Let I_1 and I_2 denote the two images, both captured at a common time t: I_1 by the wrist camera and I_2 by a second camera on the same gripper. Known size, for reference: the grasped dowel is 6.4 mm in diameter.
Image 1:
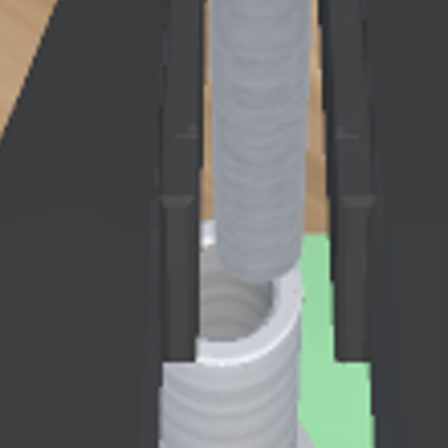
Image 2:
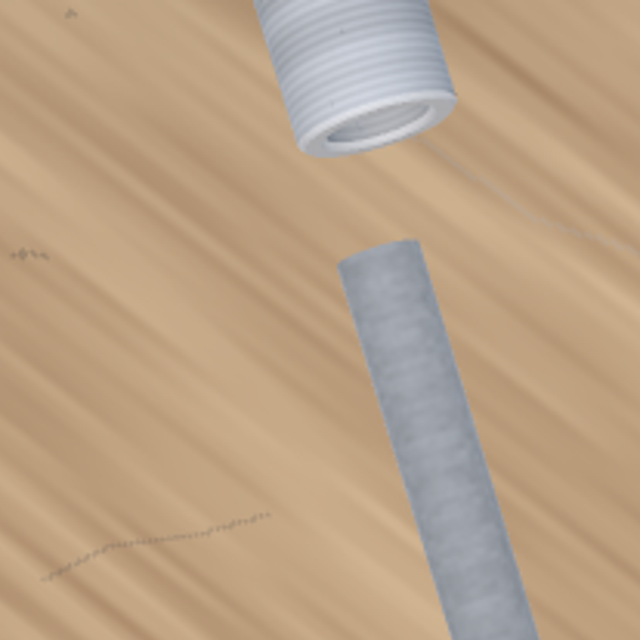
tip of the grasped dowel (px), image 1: [258, 242]
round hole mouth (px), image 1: [221, 287]
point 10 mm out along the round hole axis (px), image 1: [220, 223]
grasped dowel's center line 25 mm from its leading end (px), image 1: [260, 56]
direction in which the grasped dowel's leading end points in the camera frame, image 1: [0.00, 0.62, 0.78]
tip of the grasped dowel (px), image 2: [378, 254]
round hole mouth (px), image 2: [379, 129]
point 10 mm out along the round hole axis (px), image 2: [420, 262]
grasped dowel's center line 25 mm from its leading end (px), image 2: [478, 581]
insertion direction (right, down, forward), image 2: [-0.29, -0.95, -0.10]
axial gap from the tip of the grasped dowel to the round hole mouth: 8.6 mm
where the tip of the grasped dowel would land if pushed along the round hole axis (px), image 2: [343, 139]
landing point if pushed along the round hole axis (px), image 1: [257, 297]

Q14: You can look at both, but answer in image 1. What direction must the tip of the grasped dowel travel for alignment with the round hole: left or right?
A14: left

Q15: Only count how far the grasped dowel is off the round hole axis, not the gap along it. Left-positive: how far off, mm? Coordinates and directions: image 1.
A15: -2.7 mm

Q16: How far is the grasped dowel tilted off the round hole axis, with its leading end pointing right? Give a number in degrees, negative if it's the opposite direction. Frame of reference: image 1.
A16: 0

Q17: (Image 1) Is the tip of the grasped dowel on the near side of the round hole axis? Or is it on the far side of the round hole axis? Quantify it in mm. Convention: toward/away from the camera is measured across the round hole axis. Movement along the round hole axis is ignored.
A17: near side, 0.8 mm
